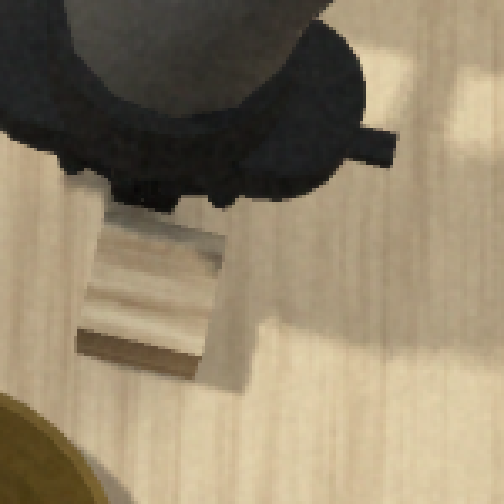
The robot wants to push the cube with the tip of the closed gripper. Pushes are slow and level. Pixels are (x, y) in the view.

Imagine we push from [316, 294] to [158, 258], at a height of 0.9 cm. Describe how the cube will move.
It slides, and turns counterclockwise by about 55° (seen from above).
